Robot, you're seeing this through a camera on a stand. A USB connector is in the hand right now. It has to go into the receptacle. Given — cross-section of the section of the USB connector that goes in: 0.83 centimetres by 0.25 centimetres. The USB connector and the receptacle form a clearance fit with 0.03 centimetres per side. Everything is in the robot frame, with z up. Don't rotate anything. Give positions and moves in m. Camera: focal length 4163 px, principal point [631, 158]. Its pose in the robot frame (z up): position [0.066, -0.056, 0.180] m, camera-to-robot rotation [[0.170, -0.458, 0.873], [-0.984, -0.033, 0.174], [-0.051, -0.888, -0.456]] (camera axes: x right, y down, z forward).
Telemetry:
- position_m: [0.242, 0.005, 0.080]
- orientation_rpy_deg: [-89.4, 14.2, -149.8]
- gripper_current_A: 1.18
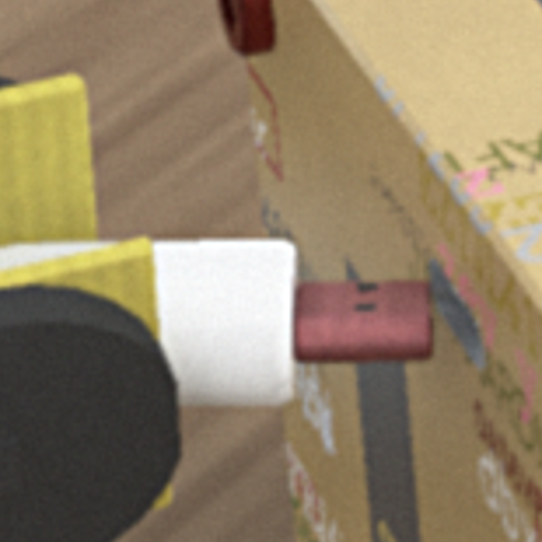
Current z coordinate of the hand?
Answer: 0.080

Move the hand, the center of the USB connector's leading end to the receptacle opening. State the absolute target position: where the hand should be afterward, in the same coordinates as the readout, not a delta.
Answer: [0.243, 0.004, 0.080]

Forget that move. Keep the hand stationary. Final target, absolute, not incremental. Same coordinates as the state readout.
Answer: [0.242, 0.005, 0.080]
